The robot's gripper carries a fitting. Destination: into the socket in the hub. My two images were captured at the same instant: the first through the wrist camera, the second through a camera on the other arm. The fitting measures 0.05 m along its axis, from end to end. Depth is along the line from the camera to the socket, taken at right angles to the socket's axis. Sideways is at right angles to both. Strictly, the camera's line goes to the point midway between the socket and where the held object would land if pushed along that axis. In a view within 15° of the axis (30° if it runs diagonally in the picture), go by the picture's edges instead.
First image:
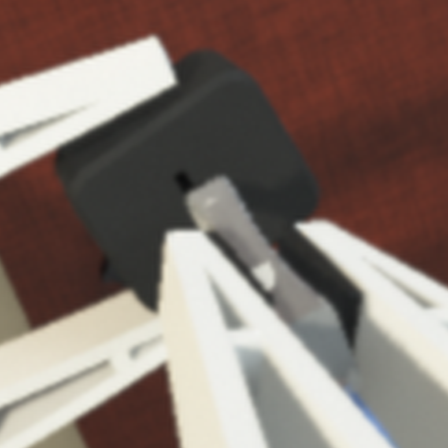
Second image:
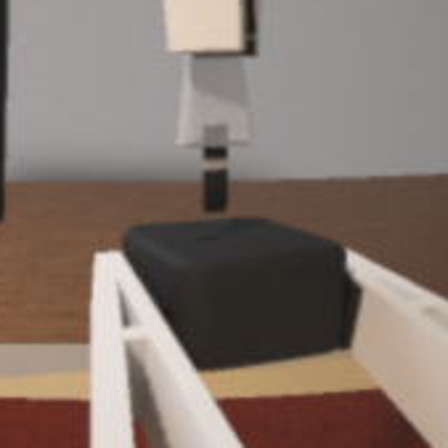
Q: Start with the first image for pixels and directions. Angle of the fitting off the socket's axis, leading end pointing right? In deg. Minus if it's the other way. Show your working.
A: Leading end at x=202, y=193
50 mm back along its center line: x=319, y=358
If it were straight, that would be at x=336, y=357
The difference has a component of 16.8 px left
At about 8.98 px/mm, that's 16.8 / 8.98 = 1.9 mm
Its rear end leans asin(1.9 / 50) = 2° that way, so its leading end points right
=> +2

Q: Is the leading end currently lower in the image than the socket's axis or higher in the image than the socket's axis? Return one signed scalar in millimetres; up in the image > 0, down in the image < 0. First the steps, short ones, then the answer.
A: Leading end at x=202, y=193, socket at x=185, y=183
Gap along the axis ≈ 3.9 mm
Pushed straight in, it lands at x=194, y=184
Its miss has a component of 1.0 px down in the image
Scale that way ≈ 6.45 px/mm
Offset = 1.0 / 6.45 = 0.2 mm
=> -0.2

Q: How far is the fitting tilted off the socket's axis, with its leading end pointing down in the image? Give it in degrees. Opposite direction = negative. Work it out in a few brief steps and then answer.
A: Leading end at x=202, y=193
50 mm back along its center line: x=319, y=358
If it were straight, that would be at x=336, y=357
The difference has a component of 0.7 px up in the image
At about 8.77 px/mm, that's 0.7 / 8.77 = 0.1 mm
Its rear end leans asin(0.1 / 50) = 0° that way
=> 0
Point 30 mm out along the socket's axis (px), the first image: x=250, y=265
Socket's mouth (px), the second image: x=211, y=238
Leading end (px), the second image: x=214, y=211
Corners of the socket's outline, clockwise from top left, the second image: x=196, y=237, x=220, y=236, x=226, y=238, x=201, y=240
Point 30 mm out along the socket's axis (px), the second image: x=211, y=45
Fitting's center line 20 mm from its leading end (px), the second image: x=214, y=84
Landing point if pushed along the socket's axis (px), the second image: x=214, y=236
